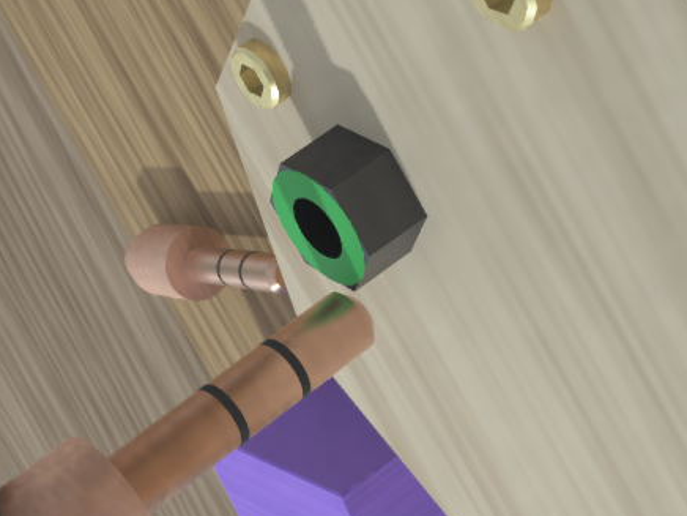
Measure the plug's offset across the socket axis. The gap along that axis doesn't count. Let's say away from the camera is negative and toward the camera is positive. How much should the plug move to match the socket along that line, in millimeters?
+3.7 mm
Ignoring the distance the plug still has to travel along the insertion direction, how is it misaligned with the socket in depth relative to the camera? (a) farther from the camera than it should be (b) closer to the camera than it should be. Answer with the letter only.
a
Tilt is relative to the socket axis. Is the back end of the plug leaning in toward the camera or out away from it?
toward
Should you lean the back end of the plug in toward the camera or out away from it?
away
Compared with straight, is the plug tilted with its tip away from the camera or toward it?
It's tilted with its tip away from the camera.
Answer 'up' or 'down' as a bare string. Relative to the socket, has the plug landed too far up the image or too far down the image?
down
